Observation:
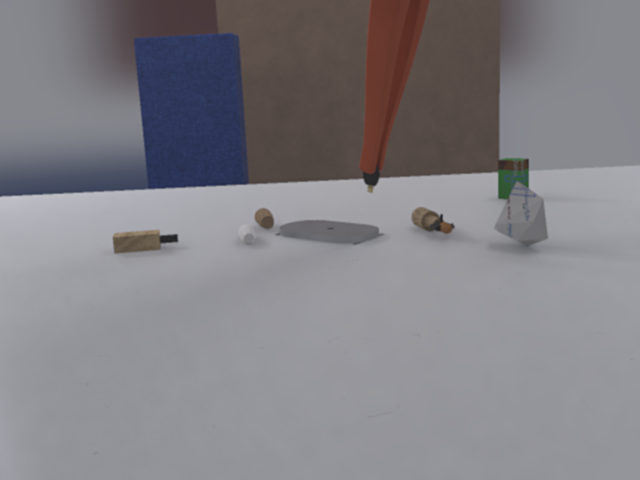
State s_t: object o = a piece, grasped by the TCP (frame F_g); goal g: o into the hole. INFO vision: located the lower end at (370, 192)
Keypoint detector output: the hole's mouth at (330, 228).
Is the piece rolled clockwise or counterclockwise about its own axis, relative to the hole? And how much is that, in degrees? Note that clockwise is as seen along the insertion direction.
Unclear from this view: somewhere between 30 degrees clockwise and 44 degrees counterclockwise. I'd look again from closer, or from another side.
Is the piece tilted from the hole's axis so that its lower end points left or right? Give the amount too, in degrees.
4 degrees left
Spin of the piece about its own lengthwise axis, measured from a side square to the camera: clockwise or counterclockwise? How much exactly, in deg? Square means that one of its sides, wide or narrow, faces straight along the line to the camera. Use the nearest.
Hard to tell from this view: probably between 72 degrees clockwise and 2 degrees counterclockwise. I'd look again from closer, or from another side.
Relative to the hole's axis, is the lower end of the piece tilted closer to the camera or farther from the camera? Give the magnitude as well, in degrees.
Can't tell exactly from this view: probably between 20 degrees closer and 21 degrees farther. A closer look or another angle would help.
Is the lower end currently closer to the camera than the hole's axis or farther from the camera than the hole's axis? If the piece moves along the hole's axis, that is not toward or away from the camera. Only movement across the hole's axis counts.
Closer
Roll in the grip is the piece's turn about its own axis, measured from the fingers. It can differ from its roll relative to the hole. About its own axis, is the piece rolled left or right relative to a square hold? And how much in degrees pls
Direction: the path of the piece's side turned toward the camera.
Can't tell exactly from this view: somewhere between 11 degrees left and 64 degrees right. A closer look or another angle would help.
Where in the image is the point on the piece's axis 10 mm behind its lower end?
(370, 177)
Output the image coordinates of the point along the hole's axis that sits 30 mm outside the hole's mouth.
(328, 185)
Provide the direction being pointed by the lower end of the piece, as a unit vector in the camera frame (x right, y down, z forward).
[-0.02, 0.93, 0.36]
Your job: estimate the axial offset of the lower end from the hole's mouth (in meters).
0.028
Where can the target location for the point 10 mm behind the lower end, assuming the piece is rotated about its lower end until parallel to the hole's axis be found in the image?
(369, 177)
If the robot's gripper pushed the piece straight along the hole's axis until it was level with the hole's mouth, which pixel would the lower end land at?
(371, 233)
